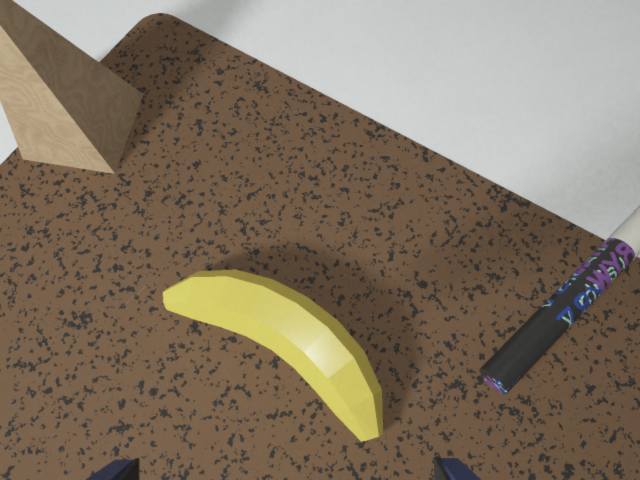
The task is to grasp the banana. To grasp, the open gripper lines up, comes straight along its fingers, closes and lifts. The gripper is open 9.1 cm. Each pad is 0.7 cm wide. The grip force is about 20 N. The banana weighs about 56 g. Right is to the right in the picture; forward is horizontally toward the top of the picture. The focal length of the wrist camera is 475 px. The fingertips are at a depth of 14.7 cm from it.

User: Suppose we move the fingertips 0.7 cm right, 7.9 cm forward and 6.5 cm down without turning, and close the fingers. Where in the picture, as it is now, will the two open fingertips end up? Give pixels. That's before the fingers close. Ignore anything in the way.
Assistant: (220, 278) and (404, 278)

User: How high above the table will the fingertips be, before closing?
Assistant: 1.7 cm

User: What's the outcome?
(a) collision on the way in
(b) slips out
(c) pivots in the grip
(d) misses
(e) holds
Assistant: a

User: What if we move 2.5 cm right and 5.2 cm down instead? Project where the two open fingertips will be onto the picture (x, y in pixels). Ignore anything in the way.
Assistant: (246, 454) and (466, 453)

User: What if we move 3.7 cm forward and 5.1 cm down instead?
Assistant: (192, 363) and (400, 362)
